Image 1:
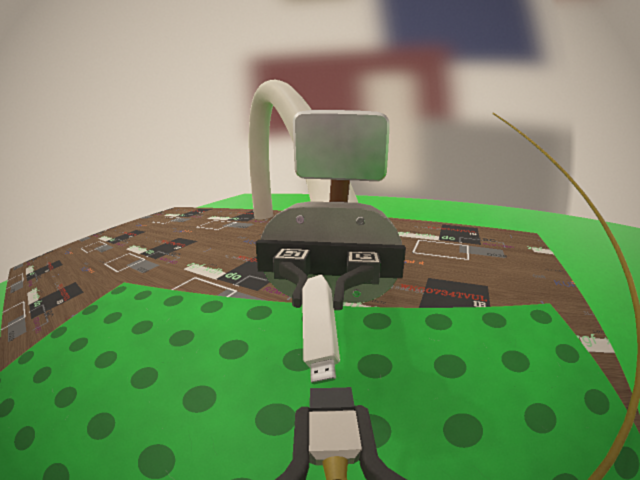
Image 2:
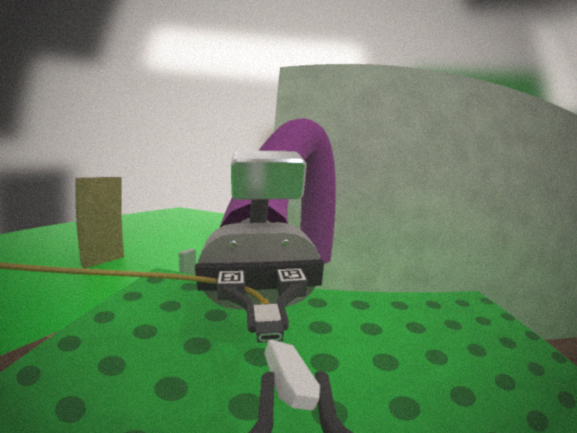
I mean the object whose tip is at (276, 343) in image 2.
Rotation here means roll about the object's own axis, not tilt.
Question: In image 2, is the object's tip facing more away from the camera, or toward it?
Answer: away

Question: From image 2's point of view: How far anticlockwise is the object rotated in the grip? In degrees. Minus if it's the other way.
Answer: -19

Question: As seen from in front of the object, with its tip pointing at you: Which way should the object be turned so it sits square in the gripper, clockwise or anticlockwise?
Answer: clockwise

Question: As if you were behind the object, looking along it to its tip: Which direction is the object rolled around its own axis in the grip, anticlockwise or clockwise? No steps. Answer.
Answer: clockwise
